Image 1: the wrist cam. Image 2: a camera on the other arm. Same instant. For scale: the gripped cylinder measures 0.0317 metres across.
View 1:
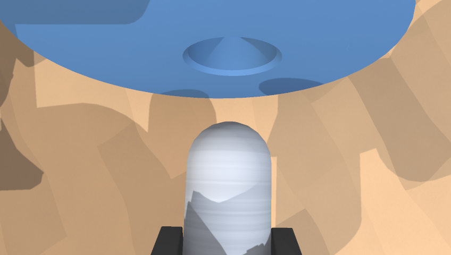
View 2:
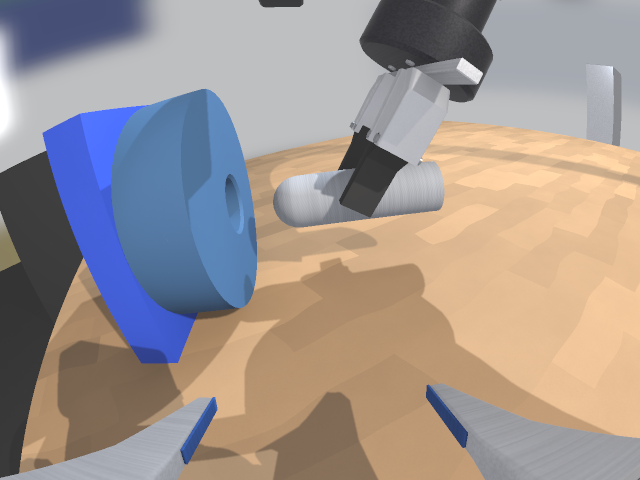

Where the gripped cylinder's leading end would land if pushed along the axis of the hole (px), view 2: [236, 211]
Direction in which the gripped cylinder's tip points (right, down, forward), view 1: [0.03, -0.99, 0.16]
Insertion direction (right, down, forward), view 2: [-0.99, 0.15, 0.01]
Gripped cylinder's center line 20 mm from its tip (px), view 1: [228, 175]
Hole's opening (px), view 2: [235, 204]
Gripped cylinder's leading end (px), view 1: [230, 122]
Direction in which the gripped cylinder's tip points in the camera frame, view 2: [-0.99, 0.13, 0.02]
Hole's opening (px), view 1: [232, 59]
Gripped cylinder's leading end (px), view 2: [274, 205]
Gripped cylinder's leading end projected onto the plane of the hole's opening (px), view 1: [230, 64]
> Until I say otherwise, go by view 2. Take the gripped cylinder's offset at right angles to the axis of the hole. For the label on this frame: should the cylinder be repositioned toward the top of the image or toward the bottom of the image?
Top
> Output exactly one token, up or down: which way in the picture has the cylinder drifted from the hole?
down
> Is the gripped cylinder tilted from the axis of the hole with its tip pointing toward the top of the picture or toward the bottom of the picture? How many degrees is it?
1 degree up
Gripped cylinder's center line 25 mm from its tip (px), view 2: [314, 199]
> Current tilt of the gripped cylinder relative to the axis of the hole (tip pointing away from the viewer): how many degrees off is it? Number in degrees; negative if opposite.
1
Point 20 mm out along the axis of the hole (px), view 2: [266, 198]
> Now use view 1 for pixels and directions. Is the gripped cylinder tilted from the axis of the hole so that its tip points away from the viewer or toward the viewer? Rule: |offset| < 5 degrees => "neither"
neither
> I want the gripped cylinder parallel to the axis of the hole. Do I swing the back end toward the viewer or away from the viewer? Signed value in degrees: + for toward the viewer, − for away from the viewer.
1
